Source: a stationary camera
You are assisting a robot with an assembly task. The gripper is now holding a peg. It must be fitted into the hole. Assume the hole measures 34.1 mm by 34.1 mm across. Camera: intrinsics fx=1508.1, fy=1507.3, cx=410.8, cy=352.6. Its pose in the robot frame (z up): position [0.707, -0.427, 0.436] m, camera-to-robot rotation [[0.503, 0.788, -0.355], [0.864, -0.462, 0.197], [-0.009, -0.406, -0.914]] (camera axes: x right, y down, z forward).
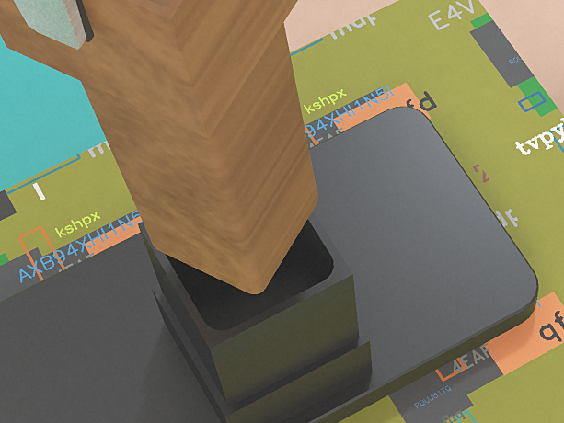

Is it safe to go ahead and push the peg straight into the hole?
Not yet. Turn the peg 32 degrees clockwise, as seen from its back end. Then slide it straight in.
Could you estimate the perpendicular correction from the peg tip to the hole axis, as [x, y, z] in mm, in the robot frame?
[1.5, 0.0, 0.0]
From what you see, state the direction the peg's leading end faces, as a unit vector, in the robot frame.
[-0.01, 0.04, -1.00]
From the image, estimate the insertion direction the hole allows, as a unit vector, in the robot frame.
[0.00, 0.00, -1.00]
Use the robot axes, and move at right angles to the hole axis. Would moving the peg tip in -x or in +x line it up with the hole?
+x
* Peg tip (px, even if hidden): (236, 221)
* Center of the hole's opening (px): (244, 249)
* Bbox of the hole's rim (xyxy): [149, 164, 341, 337]
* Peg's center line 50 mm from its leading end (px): (200, 108)
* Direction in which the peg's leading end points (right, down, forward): [0.04, 0.38, 0.93]
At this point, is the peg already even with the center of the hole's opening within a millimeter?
No
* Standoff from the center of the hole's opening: 11.3 mm
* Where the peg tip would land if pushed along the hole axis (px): (241, 244)
